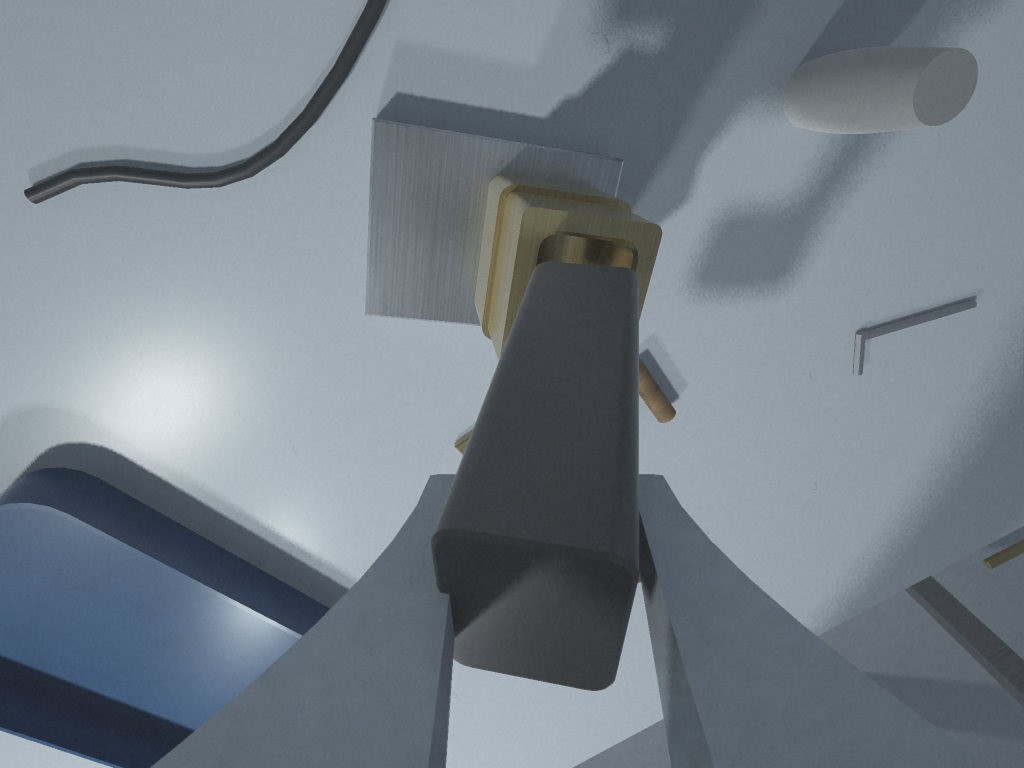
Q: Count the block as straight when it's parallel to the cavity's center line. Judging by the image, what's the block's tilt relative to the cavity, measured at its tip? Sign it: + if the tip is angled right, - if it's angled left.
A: 19°
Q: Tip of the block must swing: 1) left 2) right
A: 1
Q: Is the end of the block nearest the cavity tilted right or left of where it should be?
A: right
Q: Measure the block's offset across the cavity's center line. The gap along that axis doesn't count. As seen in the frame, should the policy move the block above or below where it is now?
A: Above
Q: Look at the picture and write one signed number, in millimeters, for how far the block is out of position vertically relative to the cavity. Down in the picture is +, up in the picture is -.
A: +2 mm
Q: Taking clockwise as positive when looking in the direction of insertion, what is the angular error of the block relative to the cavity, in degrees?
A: -9°
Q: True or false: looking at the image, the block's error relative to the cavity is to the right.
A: False
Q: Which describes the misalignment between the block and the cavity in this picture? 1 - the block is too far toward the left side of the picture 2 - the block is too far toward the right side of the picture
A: 1
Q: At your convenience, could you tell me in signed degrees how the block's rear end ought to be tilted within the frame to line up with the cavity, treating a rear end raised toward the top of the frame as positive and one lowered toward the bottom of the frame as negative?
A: +9°
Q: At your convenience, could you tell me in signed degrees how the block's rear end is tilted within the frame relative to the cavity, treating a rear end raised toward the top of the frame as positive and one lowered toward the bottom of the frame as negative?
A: -9°
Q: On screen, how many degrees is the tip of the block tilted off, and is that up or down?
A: 9°, up
